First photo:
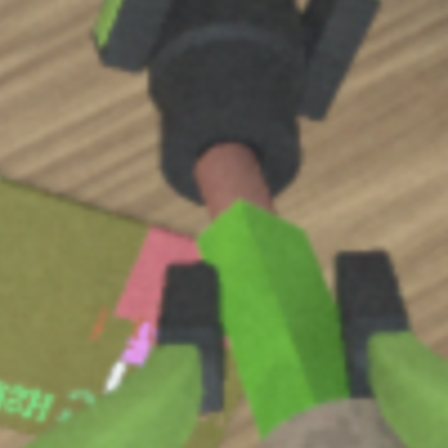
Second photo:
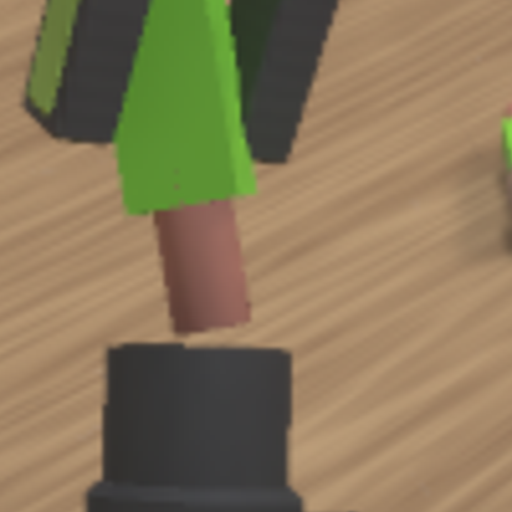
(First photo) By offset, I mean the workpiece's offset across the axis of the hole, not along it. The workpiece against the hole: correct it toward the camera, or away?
away
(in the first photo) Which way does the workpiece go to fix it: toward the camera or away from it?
Away from the camera, 1 mm.
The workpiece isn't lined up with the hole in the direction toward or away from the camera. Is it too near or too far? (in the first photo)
Too near
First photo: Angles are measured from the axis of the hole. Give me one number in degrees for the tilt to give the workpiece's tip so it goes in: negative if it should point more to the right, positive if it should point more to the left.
-13°
